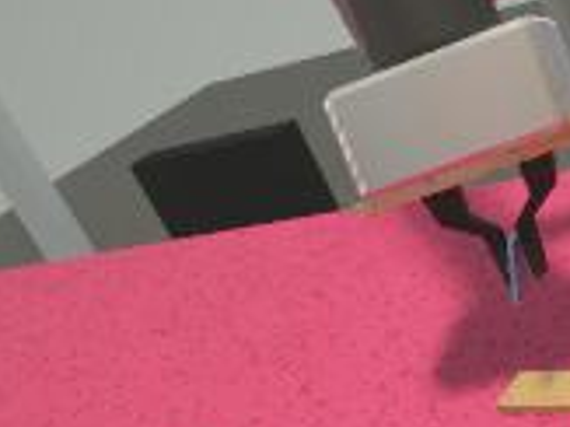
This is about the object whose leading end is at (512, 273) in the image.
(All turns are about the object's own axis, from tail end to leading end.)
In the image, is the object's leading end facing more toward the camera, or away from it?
Toward
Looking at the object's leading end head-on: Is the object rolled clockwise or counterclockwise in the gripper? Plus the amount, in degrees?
16 degrees clockwise
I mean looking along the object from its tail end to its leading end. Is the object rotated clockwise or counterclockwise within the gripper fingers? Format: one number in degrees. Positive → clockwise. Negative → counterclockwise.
-16
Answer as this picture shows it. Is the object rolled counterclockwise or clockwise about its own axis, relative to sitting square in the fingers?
Clockwise
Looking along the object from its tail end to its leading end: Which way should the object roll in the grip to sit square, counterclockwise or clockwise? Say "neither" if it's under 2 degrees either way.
Clockwise
